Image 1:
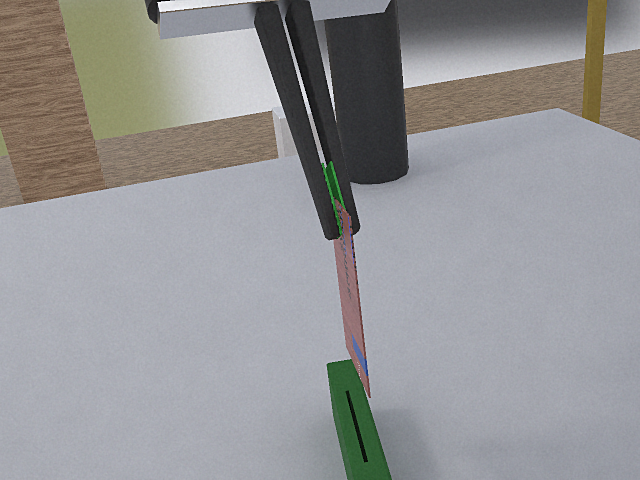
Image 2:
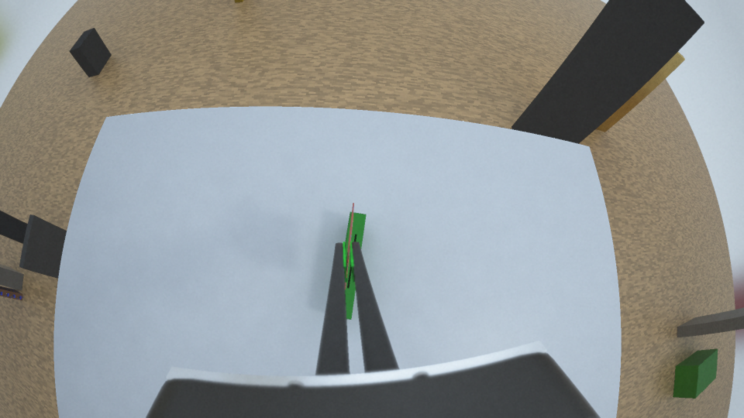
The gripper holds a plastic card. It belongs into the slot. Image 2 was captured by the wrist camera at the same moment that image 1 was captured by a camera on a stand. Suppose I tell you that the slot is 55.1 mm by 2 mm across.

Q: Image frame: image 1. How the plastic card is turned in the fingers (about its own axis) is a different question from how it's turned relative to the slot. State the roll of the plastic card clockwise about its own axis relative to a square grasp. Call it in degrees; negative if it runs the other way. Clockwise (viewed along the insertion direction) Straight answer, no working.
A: 10
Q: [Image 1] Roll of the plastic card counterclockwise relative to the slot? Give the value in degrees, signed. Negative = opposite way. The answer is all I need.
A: 3
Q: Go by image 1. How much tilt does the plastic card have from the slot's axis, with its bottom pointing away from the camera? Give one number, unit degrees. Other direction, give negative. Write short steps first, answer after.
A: Bottom at (357, 370)
50 mm back along its center line: (346, 275)
If it were straight, that would be at (348, 281)
The difference has a component of 6.8 px away from the camera
At about 1.03 px/mm, that's 6.8 / 1.03 = 6.6 mm
Its rear end leans asin(6.6 / 50) = 8° that way, so its bottom points toward the camera
Answer: -8
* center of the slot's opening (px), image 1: (355, 423)
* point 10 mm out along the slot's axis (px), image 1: (354, 408)
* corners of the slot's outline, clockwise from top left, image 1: (345, 391), (348, 390), (368, 461), (363, 461)
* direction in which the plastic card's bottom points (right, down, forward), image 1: [0.12, 0.95, 0.30]
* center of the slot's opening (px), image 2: (352, 260)
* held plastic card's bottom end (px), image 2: (348, 255)
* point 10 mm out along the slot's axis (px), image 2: (352, 258)
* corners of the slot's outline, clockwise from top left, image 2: (355, 234), (356, 234), (349, 288), (347, 287)
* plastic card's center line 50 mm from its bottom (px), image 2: (348, 251)
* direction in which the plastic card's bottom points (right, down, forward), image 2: [-0.08, 0.22, 0.97]
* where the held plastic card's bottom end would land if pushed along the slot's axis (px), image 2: (347, 261)
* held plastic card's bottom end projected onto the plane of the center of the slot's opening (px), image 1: (362, 420)
